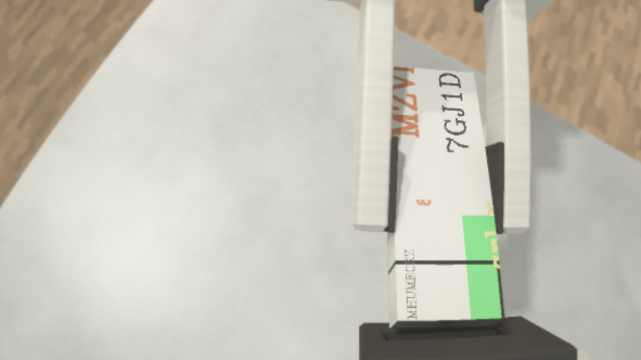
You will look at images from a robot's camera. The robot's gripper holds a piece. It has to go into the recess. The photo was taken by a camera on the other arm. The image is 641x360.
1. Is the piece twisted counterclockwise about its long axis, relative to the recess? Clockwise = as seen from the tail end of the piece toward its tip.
yes
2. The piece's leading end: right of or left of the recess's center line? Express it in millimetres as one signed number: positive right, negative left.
0.5
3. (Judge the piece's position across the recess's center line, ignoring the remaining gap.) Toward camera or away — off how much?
3.1 mm toward the camera.
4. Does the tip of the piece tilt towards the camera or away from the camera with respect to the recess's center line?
towards
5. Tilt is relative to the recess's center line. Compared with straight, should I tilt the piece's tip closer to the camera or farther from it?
Farther from the camera.
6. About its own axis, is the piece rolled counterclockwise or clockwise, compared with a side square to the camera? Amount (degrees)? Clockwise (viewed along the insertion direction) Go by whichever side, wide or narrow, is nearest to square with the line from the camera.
17° counterclockwise
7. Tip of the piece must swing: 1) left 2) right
1
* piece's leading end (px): (446, 323)
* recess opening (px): (445, 331)
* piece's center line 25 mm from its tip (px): (440, 234)
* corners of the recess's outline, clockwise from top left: (383, 328), (496, 323), (510, 333), (386, 339)
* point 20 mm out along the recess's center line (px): (445, 257)
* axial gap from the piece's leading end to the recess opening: 2.8 mm
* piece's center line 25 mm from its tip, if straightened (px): (446, 228)
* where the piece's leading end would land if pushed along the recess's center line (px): (446, 334)
